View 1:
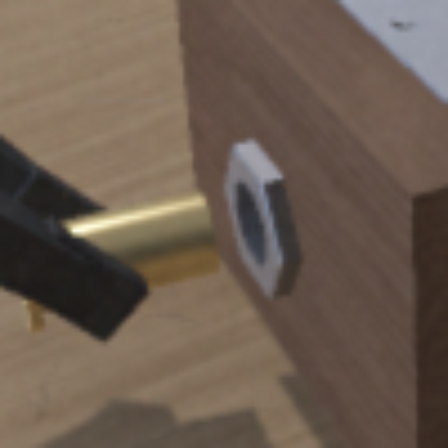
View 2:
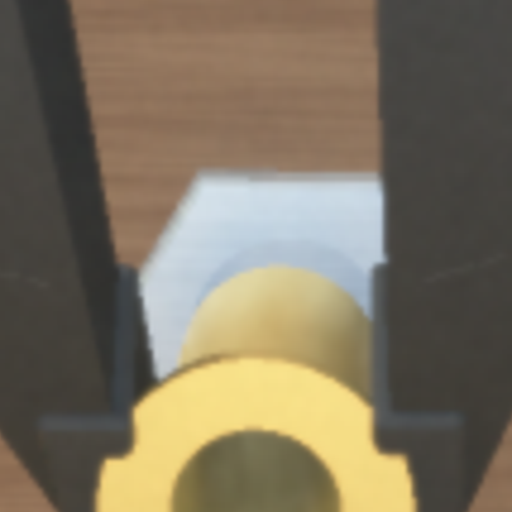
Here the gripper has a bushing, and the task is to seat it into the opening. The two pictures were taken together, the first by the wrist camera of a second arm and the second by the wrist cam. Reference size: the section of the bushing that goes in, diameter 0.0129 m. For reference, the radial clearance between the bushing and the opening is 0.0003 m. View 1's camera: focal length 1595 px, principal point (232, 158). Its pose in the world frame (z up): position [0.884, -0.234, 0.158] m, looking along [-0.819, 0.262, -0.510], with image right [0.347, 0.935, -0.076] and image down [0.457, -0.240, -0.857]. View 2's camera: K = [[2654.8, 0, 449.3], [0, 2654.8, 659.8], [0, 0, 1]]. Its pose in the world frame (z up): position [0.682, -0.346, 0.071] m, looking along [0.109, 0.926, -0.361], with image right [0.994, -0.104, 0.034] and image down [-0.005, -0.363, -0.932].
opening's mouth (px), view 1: (250, 223)
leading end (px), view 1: (207, 231)
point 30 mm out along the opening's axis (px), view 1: (60, 274)
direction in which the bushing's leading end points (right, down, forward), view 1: [0.96, -0.22, 0.17]
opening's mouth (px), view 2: (290, 336)
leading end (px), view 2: (281, 362)
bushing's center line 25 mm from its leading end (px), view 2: (260, 487)
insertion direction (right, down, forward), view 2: [-0.10, -0.36, 0.93]
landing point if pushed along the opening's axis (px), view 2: (276, 337)
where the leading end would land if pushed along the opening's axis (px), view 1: (248, 220)
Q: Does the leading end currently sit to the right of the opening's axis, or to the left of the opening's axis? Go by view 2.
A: left
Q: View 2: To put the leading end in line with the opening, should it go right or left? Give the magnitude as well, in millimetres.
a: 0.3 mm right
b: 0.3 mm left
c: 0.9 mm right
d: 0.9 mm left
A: c
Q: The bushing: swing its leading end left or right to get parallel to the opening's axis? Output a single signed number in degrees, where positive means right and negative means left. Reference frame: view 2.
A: -5.3
